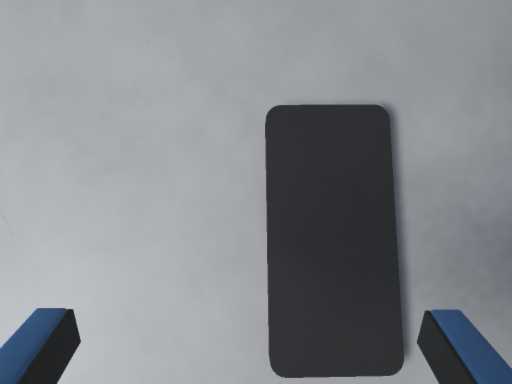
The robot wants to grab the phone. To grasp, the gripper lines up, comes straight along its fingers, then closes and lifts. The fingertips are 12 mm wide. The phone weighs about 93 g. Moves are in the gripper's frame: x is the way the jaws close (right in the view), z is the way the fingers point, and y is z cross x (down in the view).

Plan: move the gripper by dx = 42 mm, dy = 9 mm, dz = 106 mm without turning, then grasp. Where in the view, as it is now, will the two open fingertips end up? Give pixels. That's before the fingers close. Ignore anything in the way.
(237, 201) and (409, 203)

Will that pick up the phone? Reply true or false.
false

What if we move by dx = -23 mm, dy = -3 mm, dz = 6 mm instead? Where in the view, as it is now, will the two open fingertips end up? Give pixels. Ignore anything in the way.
(6, 301) and (338, 303)

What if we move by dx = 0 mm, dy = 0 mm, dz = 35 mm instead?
(119, 257) and (380, 259)

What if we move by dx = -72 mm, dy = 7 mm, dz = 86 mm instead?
(16, 211) and (209, 213)

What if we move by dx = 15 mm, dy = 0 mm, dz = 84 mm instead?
(182, 203) and (377, 205)
